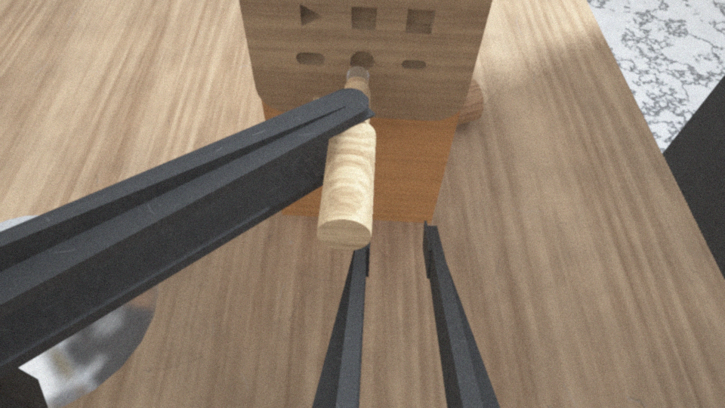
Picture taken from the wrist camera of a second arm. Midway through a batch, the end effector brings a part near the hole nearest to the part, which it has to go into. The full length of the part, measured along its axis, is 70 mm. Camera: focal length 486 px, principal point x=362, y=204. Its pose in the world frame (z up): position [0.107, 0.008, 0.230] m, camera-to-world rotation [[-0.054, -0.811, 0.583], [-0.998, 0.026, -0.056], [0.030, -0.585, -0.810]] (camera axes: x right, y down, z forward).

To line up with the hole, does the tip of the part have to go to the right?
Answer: Yes

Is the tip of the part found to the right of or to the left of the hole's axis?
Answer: Left

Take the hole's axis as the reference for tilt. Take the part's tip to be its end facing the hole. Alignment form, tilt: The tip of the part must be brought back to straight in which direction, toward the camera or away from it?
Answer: The tip must be brought back 3° toward the camera.

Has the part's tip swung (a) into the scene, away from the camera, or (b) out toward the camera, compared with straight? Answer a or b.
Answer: a

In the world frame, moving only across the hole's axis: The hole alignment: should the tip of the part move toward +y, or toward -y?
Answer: -y

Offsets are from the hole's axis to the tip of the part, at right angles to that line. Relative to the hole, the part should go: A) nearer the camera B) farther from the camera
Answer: B

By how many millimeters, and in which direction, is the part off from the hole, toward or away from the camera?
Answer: 1 mm toward the camera

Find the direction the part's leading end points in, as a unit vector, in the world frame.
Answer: [0.99, -0.10, -0.05]

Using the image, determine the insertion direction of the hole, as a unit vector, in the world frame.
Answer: [0.99, -0.10, 0.00]
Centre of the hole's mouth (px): x=362, y=61
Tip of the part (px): x=358, y=74
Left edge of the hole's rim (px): x=350, y=60
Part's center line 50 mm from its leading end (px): x=349, y=179
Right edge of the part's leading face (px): x=369, y=75
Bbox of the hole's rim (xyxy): [350, 51, 374, 71]
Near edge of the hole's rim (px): x=363, y=51
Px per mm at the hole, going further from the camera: 2.2
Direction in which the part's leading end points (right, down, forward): [0.05, -0.78, 0.63]
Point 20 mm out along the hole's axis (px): x=359, y=98
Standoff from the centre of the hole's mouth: 9 mm
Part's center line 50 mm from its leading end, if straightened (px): x=349, y=184
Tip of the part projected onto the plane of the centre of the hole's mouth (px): x=359, y=58
